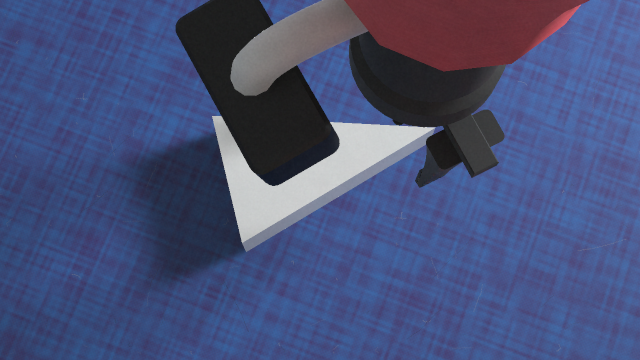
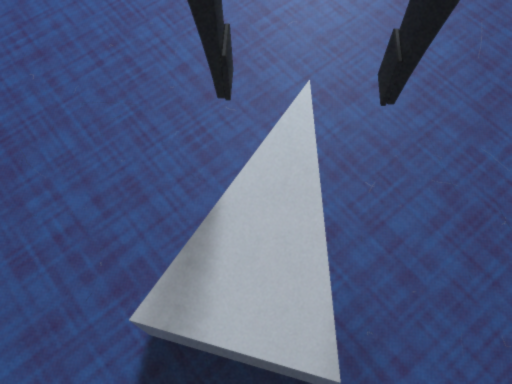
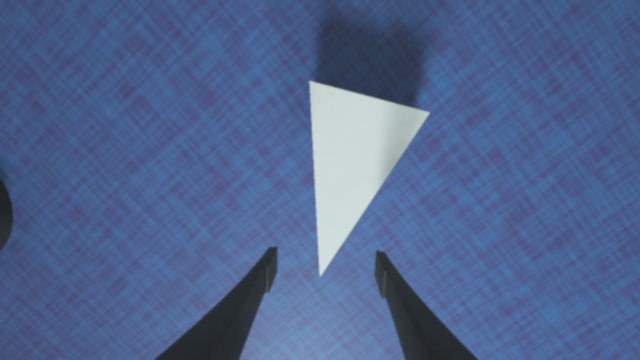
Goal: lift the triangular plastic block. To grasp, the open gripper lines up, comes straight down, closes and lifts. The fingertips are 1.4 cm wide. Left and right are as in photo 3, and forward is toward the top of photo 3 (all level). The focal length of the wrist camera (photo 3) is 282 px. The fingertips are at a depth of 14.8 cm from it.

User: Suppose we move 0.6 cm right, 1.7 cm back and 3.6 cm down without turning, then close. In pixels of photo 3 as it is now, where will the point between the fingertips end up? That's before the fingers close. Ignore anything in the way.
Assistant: (336, 261)

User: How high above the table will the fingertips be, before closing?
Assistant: 1.1 cm

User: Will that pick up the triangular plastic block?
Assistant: Yes.

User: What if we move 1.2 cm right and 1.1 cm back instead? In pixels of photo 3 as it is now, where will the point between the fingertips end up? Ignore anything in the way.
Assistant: (348, 281)

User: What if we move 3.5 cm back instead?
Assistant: (325, 321)

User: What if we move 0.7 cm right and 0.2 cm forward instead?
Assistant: (340, 256)

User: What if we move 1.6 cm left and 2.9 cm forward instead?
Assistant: (294, 207)

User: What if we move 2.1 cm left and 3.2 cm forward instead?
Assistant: (284, 201)

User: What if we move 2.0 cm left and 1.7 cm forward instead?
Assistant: (287, 228)
